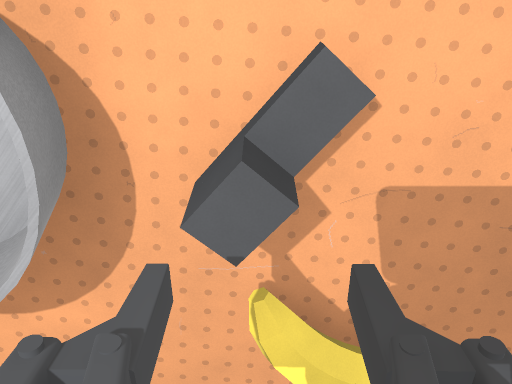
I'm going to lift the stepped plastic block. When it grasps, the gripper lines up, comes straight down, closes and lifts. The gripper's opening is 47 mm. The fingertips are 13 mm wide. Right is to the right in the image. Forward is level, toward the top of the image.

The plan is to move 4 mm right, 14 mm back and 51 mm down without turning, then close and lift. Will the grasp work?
No

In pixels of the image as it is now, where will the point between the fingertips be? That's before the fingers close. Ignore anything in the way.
(270, 227)

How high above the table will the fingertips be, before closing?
23 mm
